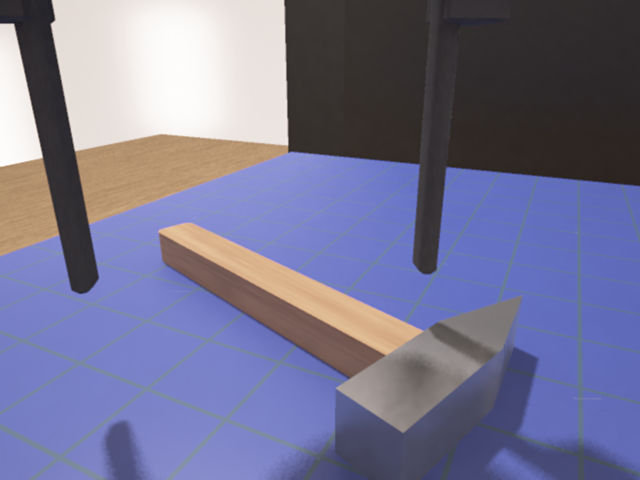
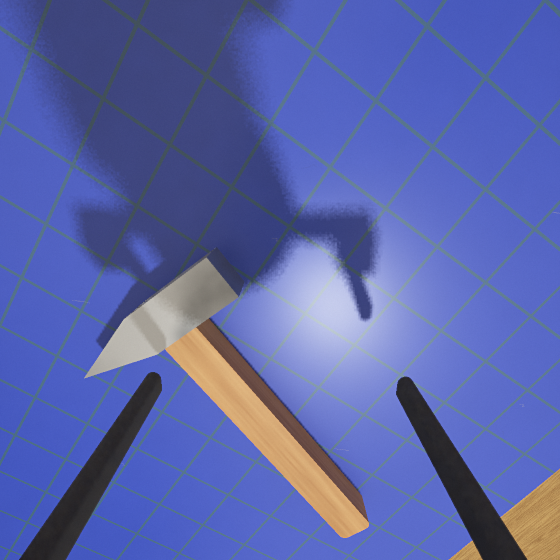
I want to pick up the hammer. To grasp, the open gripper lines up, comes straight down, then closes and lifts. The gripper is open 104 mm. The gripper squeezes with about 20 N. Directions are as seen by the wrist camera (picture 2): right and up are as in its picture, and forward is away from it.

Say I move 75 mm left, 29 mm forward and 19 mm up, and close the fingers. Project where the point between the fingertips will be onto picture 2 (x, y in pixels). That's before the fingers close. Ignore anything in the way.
(140, 331)

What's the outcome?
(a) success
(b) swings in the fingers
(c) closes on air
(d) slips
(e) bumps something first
a

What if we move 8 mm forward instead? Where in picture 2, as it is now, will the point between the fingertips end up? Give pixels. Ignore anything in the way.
(279, 378)

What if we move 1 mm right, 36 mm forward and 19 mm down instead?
(281, 396)

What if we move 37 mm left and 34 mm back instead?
(169, 416)

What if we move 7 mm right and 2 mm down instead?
(295, 387)

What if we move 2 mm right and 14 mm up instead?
(283, 352)

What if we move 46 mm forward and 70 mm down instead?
(279, 477)
